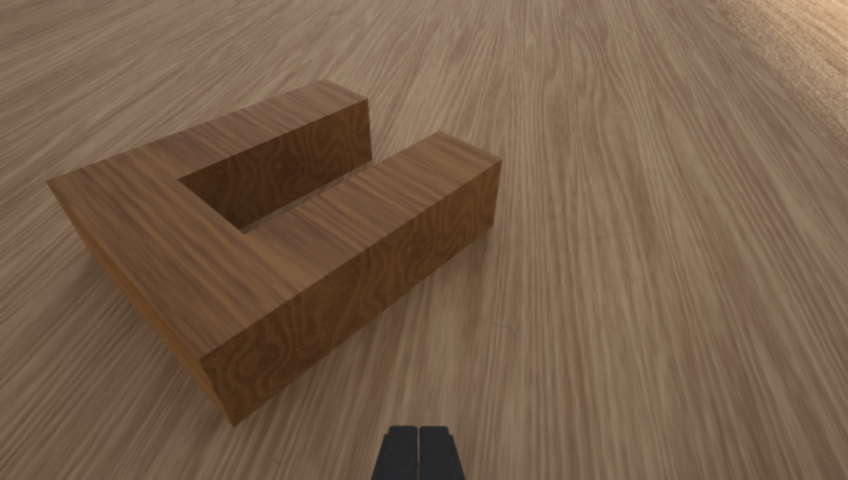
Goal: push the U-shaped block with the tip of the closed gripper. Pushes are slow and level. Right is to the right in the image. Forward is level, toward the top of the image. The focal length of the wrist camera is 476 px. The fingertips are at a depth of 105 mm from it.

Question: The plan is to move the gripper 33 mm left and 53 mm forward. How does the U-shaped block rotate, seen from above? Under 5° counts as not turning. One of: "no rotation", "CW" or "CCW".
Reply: no rotation

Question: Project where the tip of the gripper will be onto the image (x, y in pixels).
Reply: (311, 270)

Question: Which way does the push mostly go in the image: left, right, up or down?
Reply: up

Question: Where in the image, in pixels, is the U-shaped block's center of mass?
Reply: (276, 213)

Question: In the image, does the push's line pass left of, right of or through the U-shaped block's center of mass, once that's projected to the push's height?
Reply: Through it
